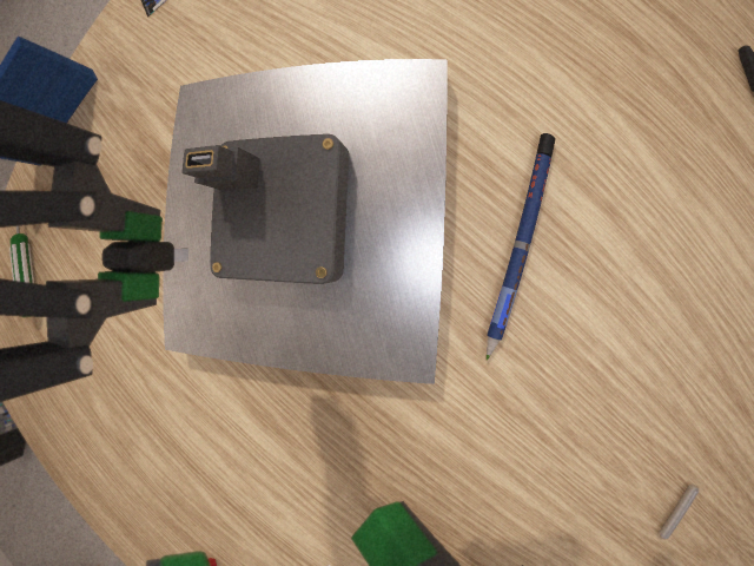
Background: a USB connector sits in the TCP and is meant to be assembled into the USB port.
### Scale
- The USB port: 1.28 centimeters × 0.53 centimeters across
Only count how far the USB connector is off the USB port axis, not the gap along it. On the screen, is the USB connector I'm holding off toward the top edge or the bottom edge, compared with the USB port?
bottom
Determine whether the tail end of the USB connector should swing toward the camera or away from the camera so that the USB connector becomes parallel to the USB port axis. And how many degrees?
2° away
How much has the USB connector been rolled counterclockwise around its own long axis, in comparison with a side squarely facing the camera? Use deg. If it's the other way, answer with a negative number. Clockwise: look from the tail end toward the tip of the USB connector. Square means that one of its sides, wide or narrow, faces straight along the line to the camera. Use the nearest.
-4
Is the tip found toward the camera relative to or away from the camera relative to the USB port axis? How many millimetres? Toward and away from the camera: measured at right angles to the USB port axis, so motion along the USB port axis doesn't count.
18 mm toward
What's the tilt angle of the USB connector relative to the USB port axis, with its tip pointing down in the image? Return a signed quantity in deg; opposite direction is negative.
-1
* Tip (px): (175, 254)
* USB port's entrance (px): (199, 159)
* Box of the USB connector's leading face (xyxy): [162, 247, 188, 261]
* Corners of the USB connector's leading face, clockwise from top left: (162, 247), (188, 248), (188, 261), (162, 260)
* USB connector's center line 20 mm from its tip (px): (137, 256)
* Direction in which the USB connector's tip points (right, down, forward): [0.15, -0.09, 0.98]
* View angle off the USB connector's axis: 38°
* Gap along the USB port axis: 25 mm
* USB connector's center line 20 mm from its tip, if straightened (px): (136, 254)
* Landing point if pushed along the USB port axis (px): (213, 254)
